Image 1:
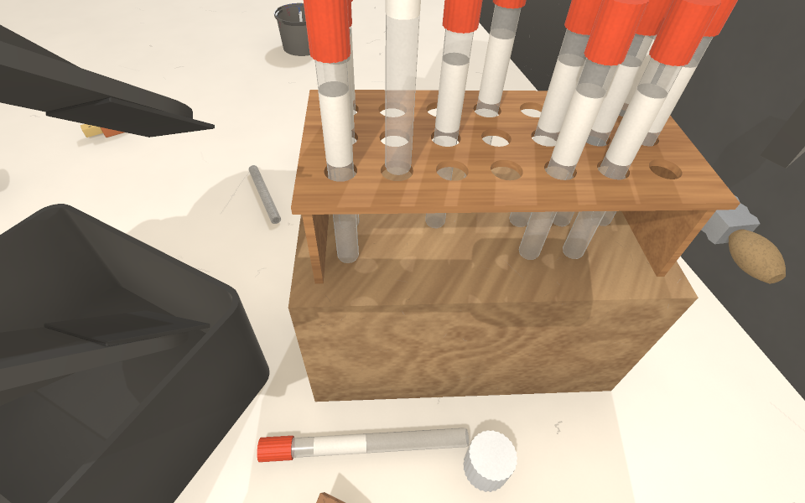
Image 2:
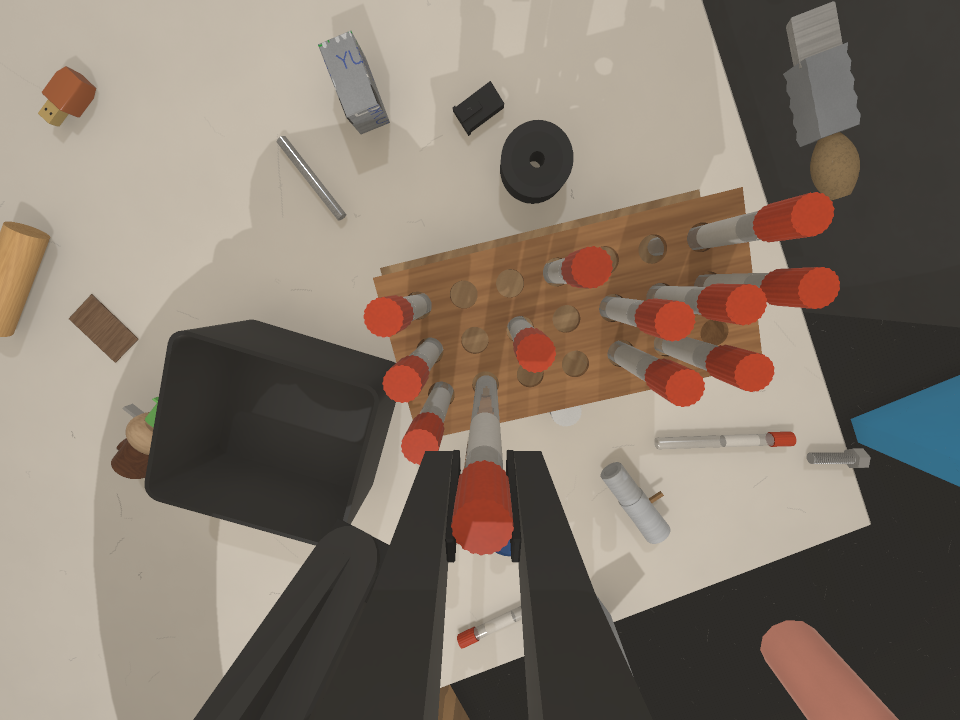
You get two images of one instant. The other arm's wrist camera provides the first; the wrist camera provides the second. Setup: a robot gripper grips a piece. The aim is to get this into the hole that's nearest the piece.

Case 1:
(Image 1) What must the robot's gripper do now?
It's lined up and straight, so guide it straight in.
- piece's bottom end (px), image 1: (397, 167)
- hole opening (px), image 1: (396, 170)
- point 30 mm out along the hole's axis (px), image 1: (399, 80)
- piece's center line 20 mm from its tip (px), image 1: (399, 110)
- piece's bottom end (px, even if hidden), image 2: (486, 385)
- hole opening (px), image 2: (485, 384)
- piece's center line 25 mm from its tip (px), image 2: (485, 404)
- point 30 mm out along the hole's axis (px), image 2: (485, 408)
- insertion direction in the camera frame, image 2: [0.01, -0.18, 0.98]
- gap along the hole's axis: 1.2 mm
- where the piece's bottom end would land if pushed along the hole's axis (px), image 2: (486, 384)
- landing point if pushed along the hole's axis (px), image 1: (397, 170)
